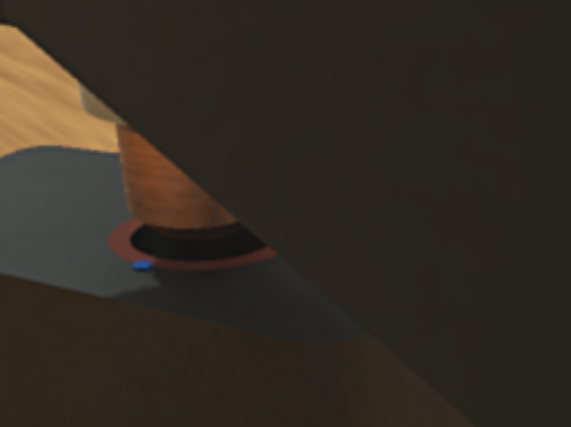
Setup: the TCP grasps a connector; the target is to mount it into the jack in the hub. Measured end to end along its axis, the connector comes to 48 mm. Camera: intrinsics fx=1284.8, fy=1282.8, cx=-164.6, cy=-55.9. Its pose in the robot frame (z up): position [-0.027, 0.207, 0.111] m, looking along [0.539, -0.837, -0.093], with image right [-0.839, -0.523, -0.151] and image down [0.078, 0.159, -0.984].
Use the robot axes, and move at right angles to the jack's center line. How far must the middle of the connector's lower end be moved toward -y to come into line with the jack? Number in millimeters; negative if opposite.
0.1

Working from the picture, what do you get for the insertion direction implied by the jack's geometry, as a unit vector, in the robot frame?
[0.00, 0.00, -1.00]

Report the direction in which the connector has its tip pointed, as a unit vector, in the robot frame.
[0.00, -0.05, -1.00]

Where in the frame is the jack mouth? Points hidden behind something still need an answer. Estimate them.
(203, 235)

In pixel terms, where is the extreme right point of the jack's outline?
(279, 230)

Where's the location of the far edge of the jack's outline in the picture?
(200, 211)

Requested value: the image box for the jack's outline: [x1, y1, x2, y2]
[129, 210, 279, 261]

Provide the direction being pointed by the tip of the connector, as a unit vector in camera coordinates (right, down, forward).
[0.17, 0.97, 0.14]

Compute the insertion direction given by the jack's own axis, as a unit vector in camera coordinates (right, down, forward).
[0.15, 0.98, 0.09]

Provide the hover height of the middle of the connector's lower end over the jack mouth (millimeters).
1.6 mm

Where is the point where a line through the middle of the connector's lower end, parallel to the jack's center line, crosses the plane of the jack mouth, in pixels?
(203, 235)

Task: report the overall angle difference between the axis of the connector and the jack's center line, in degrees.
3°
